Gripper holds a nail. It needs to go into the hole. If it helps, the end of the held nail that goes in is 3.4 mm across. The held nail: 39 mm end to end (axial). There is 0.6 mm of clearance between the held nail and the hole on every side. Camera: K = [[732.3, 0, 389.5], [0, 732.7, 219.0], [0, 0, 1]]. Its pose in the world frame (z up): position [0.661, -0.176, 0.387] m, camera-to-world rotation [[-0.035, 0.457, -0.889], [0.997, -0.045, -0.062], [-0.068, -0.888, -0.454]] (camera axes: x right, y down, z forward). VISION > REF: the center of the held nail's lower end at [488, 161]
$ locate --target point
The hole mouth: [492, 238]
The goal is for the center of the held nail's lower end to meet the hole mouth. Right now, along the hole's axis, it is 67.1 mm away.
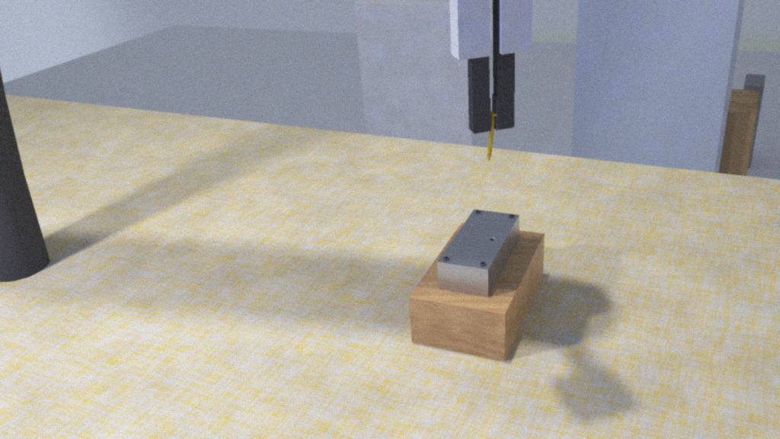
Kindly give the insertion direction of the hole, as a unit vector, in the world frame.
[0.00, 0.00, -1.00]
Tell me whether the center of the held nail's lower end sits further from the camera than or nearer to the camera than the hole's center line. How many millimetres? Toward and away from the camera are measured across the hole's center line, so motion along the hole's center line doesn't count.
further, 1 mm
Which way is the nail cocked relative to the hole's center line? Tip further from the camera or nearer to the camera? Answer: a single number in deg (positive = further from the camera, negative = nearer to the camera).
-2
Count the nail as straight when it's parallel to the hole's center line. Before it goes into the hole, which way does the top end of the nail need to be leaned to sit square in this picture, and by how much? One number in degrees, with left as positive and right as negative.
6°
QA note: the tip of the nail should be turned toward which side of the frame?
Right
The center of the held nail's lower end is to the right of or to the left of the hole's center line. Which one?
left
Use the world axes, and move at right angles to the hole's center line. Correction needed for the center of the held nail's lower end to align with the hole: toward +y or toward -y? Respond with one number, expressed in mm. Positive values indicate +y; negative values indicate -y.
2
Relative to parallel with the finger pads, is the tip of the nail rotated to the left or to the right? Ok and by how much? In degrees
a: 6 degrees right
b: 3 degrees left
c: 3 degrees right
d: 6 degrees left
d
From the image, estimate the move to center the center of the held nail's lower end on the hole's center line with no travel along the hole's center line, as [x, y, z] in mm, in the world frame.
[1.2, 2.4, 0.0]
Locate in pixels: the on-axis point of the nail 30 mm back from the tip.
[492, 124]
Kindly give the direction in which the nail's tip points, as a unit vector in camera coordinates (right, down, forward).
[-0.03, 0.90, 0.44]
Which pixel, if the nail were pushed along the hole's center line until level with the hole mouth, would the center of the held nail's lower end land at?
[489, 238]
